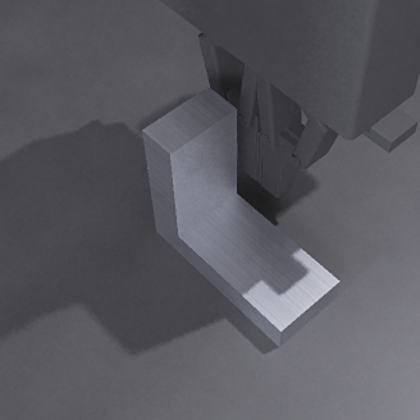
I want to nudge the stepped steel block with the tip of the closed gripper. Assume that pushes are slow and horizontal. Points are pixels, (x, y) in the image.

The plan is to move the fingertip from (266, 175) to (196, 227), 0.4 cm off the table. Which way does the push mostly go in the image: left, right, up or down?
left

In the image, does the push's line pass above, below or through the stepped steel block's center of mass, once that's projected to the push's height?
Above it

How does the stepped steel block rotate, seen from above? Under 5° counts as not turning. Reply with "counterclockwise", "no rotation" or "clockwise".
counterclockwise
